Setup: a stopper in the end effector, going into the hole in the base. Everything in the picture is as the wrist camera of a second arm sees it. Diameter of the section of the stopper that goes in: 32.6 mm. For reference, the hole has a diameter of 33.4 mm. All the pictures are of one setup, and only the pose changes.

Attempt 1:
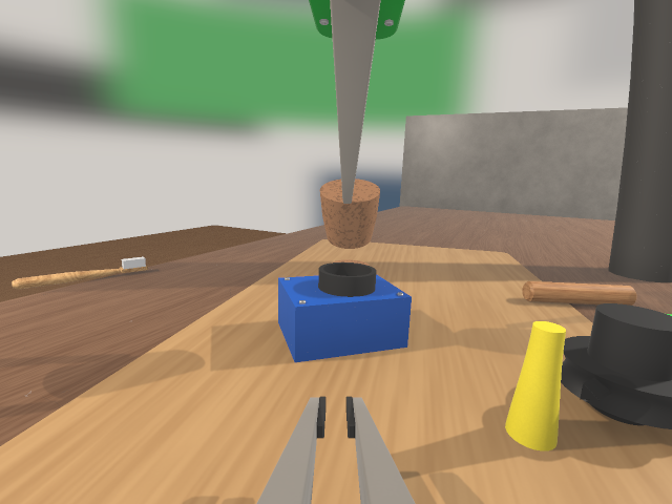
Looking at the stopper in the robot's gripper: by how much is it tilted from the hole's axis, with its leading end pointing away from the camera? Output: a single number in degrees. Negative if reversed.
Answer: 21.1
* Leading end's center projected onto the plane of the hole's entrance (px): (347, 276)
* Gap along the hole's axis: 2.54 cm

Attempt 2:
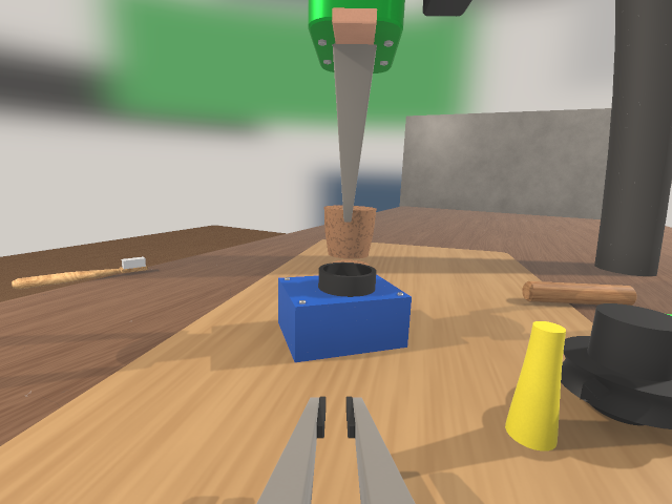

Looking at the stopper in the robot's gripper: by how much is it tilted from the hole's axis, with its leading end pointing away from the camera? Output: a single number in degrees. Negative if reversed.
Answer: 0.0
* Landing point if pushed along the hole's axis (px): (347, 269)
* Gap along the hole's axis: 1.05 cm

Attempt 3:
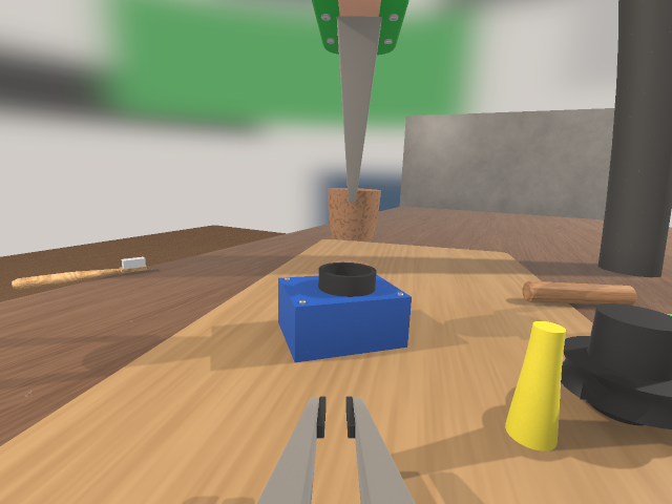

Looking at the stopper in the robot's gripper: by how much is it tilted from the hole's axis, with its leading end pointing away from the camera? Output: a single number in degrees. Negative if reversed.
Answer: 0.5
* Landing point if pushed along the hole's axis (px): (350, 269)
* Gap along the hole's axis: 2.27 cm

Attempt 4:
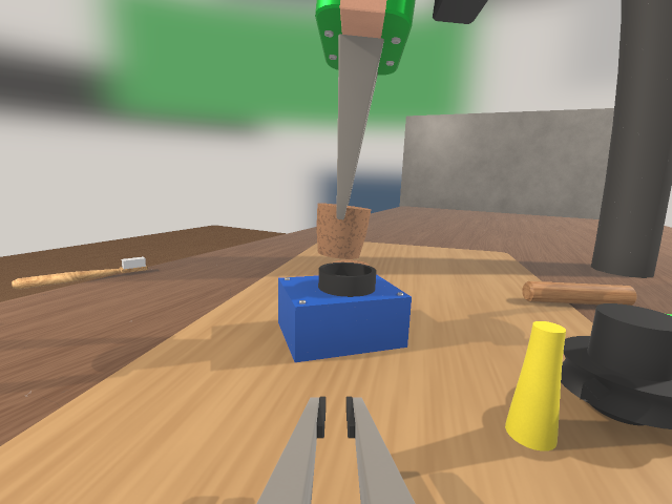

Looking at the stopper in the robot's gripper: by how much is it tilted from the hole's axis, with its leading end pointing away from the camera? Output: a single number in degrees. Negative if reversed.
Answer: -2.3
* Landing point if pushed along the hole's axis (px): (337, 272)
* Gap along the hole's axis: 1.20 cm

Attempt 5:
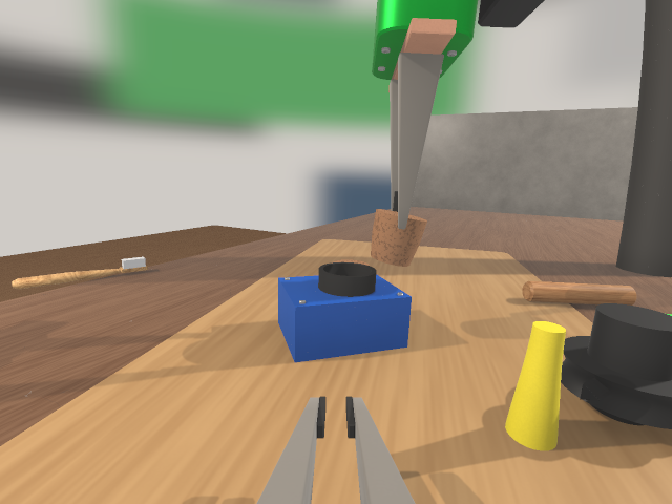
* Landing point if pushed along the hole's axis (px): (389, 270)
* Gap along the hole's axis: 0.75 cm

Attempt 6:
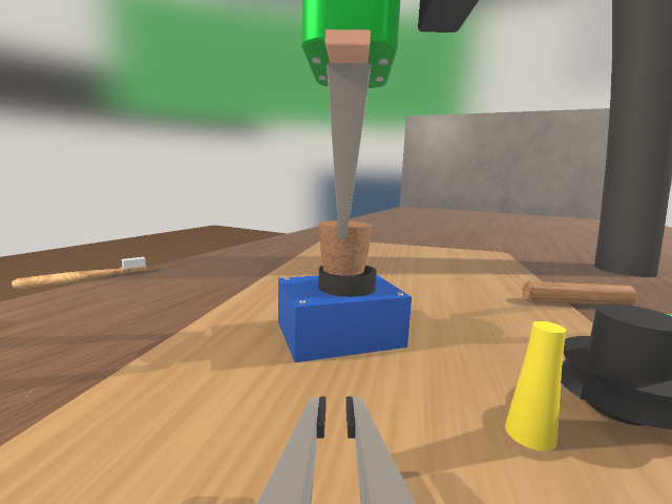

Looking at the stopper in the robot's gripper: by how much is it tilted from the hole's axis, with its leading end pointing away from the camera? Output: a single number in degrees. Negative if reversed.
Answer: -0.4
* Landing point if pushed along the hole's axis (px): (343, 270)
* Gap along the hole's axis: 0.02 cm

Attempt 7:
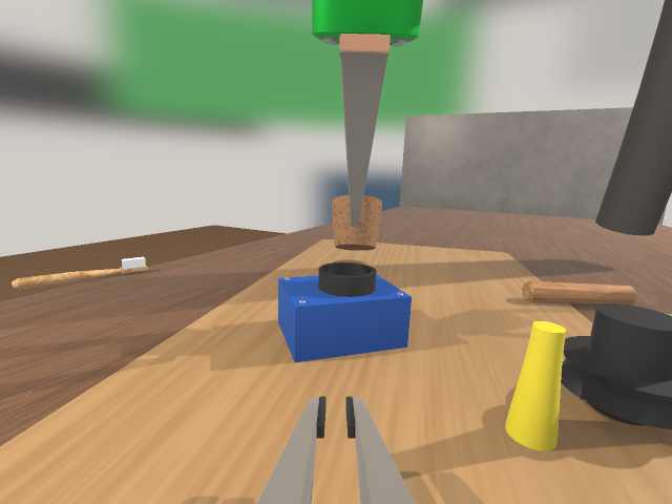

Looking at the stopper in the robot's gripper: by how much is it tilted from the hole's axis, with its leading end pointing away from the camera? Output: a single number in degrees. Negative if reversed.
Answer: -20.4
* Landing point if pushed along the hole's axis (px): (354, 269)
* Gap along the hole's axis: 1.54 cm

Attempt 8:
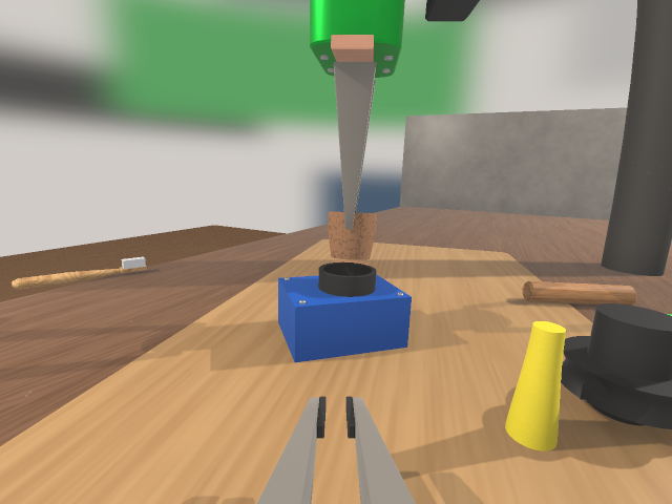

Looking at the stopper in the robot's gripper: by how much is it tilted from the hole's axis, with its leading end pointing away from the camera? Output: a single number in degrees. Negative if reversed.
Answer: -6.8
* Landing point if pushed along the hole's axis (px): (350, 266)
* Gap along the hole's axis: 0.62 cm
